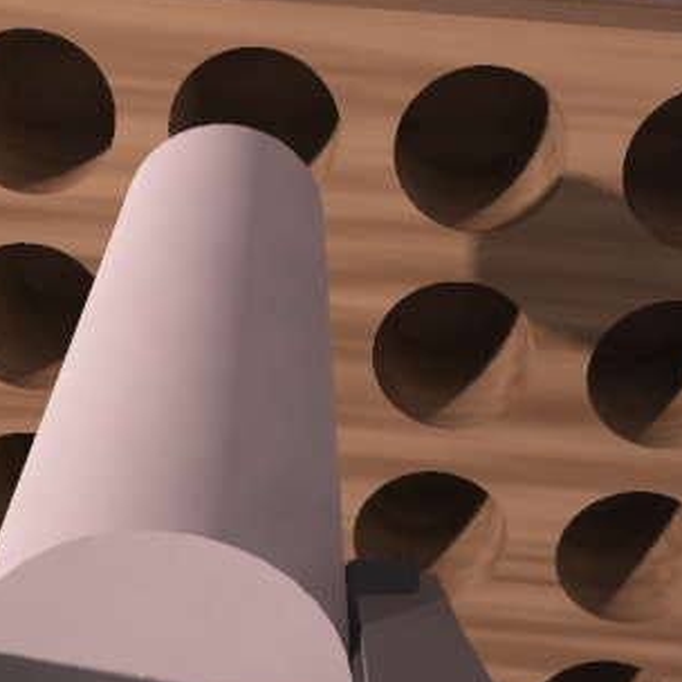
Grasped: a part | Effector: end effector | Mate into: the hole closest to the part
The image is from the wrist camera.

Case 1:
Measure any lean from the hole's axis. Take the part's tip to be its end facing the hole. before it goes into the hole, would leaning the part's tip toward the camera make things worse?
yes
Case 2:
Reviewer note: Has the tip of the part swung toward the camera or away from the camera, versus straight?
The tip has swung 2° toward the camera.
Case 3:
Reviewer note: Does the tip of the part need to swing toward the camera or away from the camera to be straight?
The tip needs to swing 2° away from the camera.
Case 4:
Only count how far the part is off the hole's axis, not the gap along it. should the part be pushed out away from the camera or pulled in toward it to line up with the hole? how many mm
pulled in toward the camera, 0.8 mm
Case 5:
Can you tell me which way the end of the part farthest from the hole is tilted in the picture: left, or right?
Right
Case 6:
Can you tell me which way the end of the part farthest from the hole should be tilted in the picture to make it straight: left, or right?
Left
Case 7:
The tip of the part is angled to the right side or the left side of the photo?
It is angled to the left side.
